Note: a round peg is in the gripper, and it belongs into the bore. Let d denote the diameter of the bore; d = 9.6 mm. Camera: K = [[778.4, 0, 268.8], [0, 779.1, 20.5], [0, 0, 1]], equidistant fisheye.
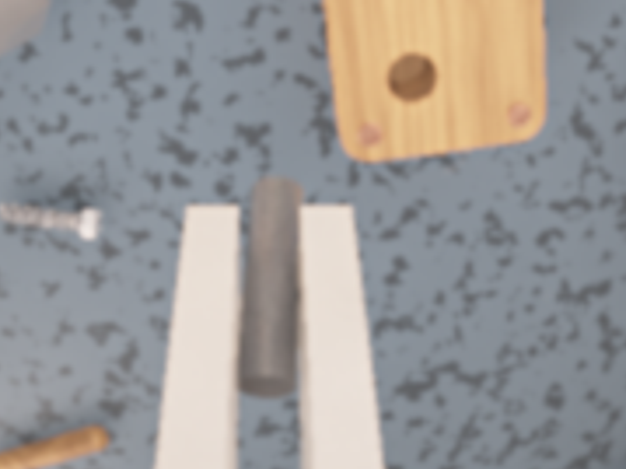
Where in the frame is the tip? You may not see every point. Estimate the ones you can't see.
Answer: (277, 192)
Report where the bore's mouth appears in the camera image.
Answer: (412, 78)
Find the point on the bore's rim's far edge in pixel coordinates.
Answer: (417, 102)
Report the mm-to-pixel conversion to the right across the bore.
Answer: 5.5
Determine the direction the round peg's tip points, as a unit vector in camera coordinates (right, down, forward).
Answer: [0.05, -0.65, 0.76]
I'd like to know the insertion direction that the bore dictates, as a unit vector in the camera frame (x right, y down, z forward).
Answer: [0.02, -0.21, 0.98]
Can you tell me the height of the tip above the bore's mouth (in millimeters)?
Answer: 30.3
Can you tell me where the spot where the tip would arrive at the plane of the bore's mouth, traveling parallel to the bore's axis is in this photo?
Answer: (279, 122)
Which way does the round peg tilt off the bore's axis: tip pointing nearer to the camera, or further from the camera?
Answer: Nearer
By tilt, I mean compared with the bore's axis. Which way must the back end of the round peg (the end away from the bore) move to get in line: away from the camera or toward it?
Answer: Toward it
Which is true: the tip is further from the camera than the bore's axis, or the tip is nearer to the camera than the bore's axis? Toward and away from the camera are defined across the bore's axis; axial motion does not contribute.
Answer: Further
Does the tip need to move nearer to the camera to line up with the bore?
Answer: Yes
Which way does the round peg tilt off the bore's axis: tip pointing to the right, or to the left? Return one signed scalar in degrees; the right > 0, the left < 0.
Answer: +8.4
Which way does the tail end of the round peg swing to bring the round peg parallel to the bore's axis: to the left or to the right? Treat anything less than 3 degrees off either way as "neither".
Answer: Right
